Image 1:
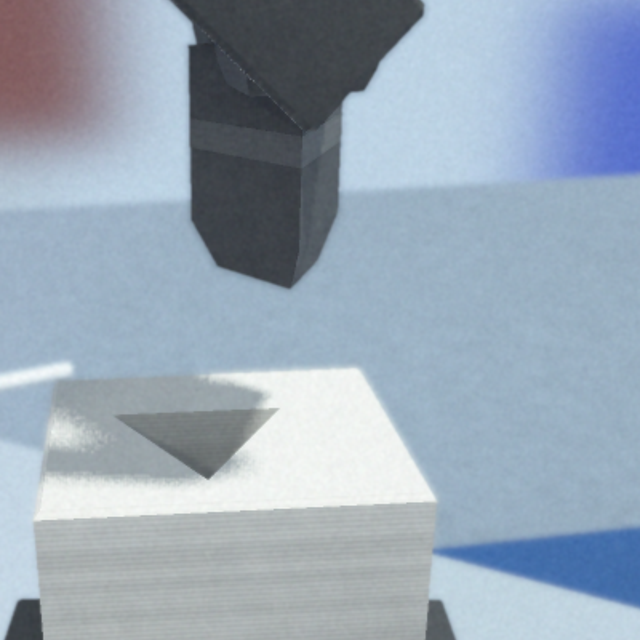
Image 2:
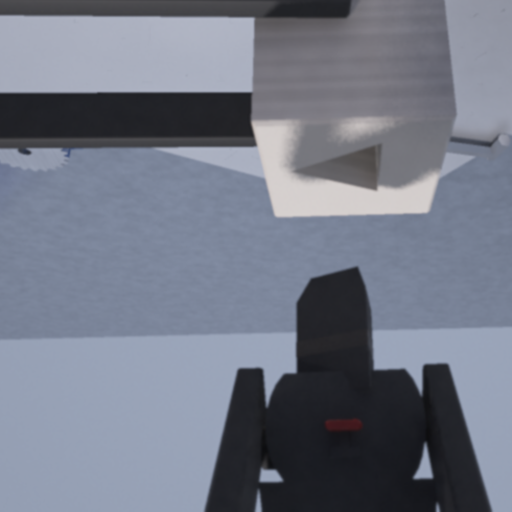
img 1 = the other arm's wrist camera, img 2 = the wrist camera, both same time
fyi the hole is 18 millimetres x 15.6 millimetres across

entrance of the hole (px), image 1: (200, 432)
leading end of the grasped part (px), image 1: (275, 272)
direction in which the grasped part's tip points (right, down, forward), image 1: [0.02, 0.92, 0.39]
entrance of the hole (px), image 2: (349, 169)
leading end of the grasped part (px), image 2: (343, 276)
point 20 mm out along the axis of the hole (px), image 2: (353, 278)
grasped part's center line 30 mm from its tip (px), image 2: (349, 456)
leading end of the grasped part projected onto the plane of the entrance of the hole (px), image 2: (341, 188)
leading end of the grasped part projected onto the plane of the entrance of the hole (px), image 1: (272, 436)
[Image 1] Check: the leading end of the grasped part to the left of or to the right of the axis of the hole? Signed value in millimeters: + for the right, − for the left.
+7.3
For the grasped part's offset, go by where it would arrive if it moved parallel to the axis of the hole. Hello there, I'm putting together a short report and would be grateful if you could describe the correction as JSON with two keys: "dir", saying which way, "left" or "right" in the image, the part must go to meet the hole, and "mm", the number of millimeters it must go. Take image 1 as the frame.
{"dir": "left", "mm": 7.3}
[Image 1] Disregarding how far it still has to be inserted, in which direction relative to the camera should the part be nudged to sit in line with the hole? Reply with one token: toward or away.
away
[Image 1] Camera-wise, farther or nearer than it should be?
Nearer
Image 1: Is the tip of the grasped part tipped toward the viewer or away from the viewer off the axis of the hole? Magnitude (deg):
0°
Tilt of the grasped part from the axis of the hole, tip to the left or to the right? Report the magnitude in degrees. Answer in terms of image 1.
0°
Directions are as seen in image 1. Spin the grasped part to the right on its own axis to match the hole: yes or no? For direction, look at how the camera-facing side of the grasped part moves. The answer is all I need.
no
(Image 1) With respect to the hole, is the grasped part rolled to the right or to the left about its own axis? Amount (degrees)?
right, 6°
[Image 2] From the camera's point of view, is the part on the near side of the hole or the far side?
The far side.
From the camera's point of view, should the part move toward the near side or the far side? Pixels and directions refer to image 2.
Toward the near side.
